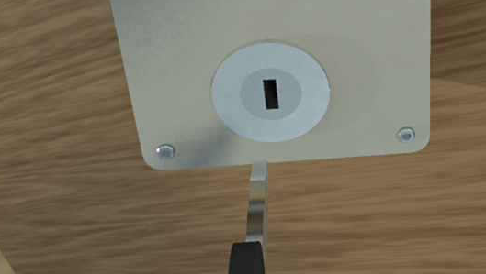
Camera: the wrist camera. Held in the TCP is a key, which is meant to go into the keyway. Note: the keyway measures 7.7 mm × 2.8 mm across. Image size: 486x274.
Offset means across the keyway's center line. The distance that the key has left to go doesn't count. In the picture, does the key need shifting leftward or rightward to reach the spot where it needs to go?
It needs shifting rightward.

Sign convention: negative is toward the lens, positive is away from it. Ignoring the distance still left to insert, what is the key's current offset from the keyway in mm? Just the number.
-7.6

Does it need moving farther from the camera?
Yes.

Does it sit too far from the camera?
No.
